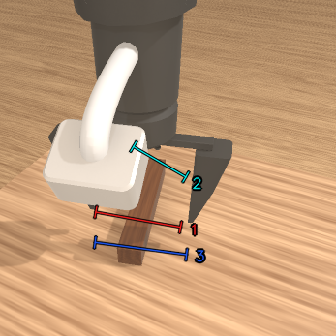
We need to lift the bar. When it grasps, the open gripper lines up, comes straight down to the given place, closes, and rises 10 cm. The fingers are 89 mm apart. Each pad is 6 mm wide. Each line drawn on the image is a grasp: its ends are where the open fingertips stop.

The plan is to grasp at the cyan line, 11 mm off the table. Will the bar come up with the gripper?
No.
